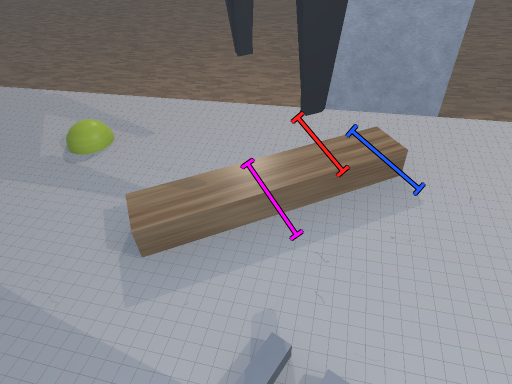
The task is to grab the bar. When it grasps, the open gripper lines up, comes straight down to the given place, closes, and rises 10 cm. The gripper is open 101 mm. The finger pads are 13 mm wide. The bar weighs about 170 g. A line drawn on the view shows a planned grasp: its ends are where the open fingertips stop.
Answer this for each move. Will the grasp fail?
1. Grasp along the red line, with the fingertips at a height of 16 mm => Yes.
